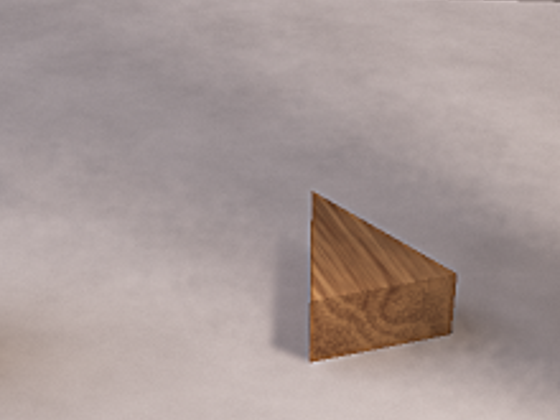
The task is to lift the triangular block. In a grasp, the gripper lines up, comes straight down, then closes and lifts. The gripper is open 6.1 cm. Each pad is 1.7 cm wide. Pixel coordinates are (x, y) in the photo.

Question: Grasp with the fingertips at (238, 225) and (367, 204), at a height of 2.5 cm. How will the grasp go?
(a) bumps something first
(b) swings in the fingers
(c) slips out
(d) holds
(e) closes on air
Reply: d
